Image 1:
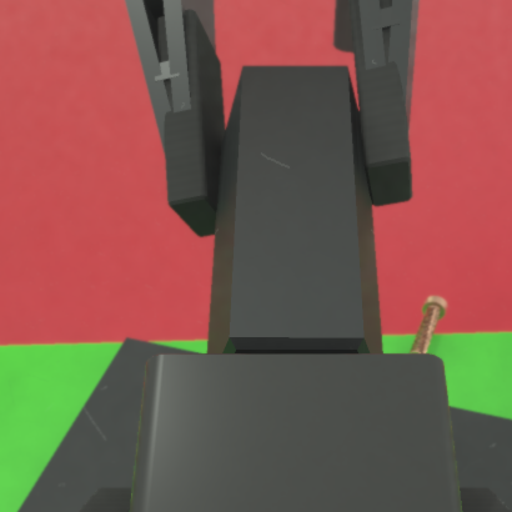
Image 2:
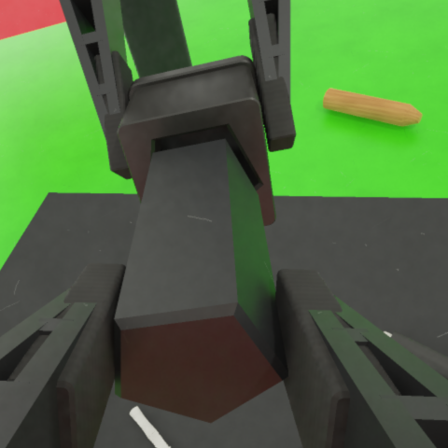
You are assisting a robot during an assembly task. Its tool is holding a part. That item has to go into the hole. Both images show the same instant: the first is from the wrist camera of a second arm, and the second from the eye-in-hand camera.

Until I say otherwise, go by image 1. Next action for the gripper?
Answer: It's lined up and straight, so slide it straight in.
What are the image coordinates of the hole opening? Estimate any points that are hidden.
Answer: (293, 419)
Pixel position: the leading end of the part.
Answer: (295, 388)
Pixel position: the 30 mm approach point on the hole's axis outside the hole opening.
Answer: (292, 260)
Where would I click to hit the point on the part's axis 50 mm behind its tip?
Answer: (294, 153)
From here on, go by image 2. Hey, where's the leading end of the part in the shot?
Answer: (199, 187)
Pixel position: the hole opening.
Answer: (200, 178)
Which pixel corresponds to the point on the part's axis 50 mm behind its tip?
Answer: (194, 333)
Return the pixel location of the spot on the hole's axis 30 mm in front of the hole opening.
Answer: (199, 245)
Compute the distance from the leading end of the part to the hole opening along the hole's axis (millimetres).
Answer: 5.0 mm
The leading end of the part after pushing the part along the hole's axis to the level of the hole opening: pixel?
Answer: (199, 177)
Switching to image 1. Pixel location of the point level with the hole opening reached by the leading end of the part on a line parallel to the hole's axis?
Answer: (295, 418)
